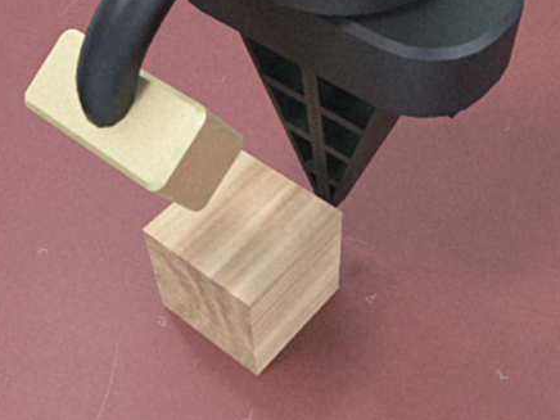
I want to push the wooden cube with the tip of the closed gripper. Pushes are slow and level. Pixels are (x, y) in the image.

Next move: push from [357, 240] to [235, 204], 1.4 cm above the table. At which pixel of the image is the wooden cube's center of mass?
[247, 261]

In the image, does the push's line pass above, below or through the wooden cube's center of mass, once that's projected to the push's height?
Above it

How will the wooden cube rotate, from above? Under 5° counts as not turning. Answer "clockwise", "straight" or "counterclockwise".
counterclockwise
